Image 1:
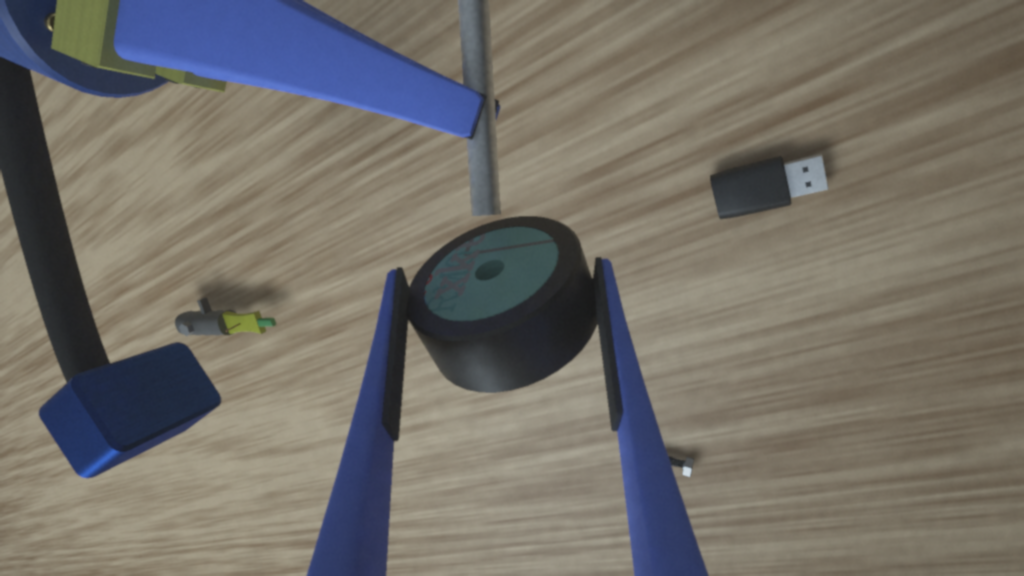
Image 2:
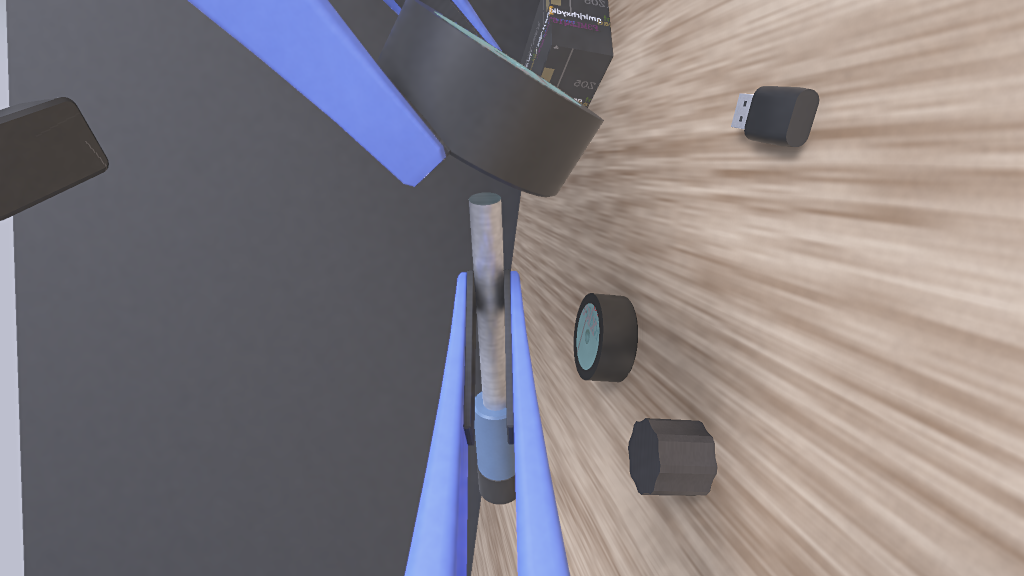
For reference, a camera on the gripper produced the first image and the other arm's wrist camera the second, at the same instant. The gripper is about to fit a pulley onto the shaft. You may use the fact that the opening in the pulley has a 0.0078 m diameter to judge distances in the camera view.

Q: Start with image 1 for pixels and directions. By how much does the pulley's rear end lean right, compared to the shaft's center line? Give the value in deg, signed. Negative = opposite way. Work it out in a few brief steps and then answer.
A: Leading end at x=489, y=269
10 mm back along its center line: x=503, y=299
If it were straight, that would be at x=491, y=309
The difference has a component of 12.2 px right
At about 3.96 px/mm, that's 12.2 / 3.96 = 3.1 mm
Its rear end leans asin(3.1 / 10) = 18° that way, so its leading end points left
Answer: 18
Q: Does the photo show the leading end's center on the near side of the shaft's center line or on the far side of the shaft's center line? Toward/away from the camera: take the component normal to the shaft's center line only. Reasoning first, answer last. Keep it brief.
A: Image 1: leading end at x=489, y=269, shaft at x=486, y=215
Image 2: leading end at x=465, y=139, shaft at x=484, y=198
Let g be the gap along the axis, d the offset away from image 1's camera, and s the offset to the right in image 1
s ≈ 0.0 mm
In image 1 it looks 13.4 mm out along the axis: 1.0 g - 0.02 d = 13.4
In image 2 it looks -3.5 mm across the axis (right is positive): 0.92 d + 0.4 s = -3.5
Solving: g = 13.3 mm, d = -3.8 mm
Answer: near side
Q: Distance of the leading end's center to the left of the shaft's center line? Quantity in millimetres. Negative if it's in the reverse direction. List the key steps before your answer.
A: Leading end at x=489, y=269, shaft at x=486, y=215
Gap along the axis ≈ 13.3 mm
Pushed straight on, it lands at x=486, y=215
Its miss has a component of 0.1 px right
Scale that way ≈ 4.07 px/mm
Offset = 0.1 / 4.07 = 0.0 mm
Answer: 0.0
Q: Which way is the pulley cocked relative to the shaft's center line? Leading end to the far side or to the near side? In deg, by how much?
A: 29° to the near side
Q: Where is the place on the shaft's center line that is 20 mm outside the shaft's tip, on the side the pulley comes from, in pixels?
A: x=490, y=294
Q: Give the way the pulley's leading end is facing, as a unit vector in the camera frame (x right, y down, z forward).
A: [-0.33, -0.74, -0.59]
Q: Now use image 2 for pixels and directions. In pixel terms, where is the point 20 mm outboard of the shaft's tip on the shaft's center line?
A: x=480, y=109
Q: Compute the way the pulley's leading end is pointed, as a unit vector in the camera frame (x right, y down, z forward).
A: [-0.51, 0.79, 0.34]
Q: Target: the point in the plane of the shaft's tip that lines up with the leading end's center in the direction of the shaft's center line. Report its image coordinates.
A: x=469, y=196
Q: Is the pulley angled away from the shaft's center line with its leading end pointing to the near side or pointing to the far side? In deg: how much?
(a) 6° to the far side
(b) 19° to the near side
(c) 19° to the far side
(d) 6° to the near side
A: d
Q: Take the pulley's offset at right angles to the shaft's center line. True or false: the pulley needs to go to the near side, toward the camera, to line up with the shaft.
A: True
